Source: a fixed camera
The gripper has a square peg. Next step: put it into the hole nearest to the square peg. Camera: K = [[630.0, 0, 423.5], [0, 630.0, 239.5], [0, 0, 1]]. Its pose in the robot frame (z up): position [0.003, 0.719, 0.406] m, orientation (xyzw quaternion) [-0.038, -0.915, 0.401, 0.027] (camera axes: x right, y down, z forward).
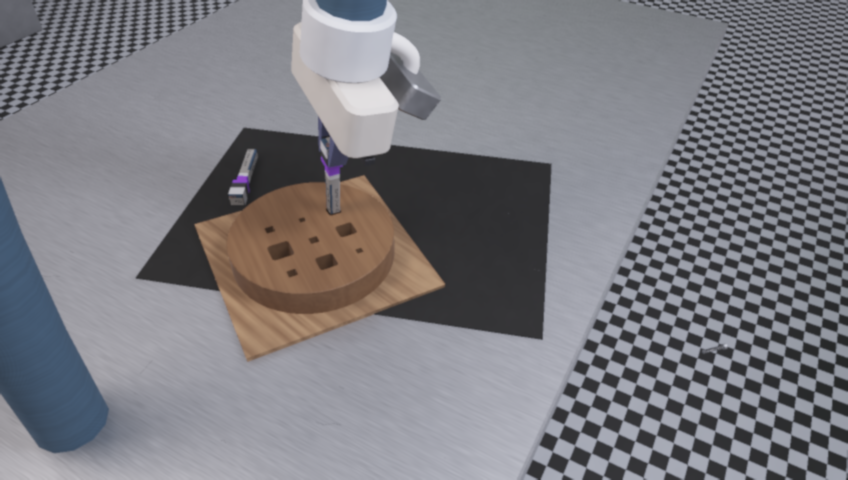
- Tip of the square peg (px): (333, 208)
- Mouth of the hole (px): (333, 210)
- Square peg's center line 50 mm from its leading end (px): (332, 169)
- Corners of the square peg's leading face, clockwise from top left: (326, 206), (336, 203), (340, 211), (330, 214)
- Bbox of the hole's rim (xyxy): [325, 205, 341, 215]
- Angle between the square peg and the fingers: 7.2°
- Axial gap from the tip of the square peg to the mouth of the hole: 1.9 mm
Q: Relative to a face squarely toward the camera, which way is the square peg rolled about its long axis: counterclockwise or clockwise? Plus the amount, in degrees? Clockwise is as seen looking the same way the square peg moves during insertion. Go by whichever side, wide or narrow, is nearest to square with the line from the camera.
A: Hard to tell from this view: probably between 8.0° clockwise and 26.0° counterclockwise. I'd look again from closer, or from another side.
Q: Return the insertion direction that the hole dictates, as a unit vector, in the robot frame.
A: [0.00, 0.00, -1.00]
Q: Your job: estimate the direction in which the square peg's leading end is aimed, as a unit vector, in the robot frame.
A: [0.06, -0.12, -0.99]
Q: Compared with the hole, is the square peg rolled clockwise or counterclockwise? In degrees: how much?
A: Can't tell exactly from this view: probably between 17.0° clockwise and 17.0° counterclockwise. A closer look or another angle would help.
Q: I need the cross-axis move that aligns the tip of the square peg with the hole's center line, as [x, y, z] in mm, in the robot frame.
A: [0.2, -0.3, 0.0]
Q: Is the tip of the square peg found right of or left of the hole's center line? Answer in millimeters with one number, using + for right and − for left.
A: 0.2
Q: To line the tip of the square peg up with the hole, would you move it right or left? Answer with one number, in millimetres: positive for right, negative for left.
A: -0.2
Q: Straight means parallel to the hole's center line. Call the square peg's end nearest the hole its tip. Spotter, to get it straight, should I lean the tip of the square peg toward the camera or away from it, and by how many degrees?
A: Toward the camera, 7.1°
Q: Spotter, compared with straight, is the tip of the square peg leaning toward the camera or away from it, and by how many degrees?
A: Away from the camera, 7.1°
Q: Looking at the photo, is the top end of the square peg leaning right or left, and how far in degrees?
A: Right, 2.8°
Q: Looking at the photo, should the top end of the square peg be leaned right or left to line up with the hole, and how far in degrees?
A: Left, 2.8°
